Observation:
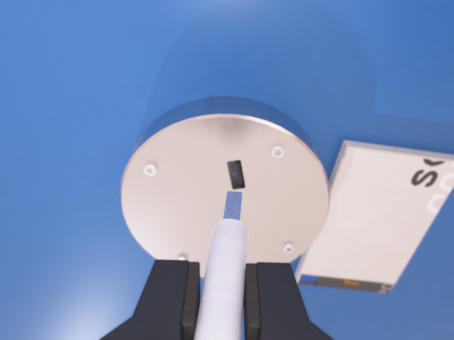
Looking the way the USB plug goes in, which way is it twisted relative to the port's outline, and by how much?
Clockwise, 11°
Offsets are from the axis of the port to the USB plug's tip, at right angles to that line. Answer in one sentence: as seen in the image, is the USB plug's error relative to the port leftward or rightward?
Its error is leftward.
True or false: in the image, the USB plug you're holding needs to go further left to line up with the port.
False
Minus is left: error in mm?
-0.9 mm
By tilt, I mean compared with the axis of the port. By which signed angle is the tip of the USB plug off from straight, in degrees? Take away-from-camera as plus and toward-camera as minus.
-5°
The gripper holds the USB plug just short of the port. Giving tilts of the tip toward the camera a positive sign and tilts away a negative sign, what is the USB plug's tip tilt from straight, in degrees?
+5°
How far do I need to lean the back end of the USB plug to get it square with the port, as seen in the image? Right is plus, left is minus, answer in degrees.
5°
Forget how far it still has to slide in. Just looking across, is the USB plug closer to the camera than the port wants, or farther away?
closer
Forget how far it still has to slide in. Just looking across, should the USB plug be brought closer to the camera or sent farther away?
farther away
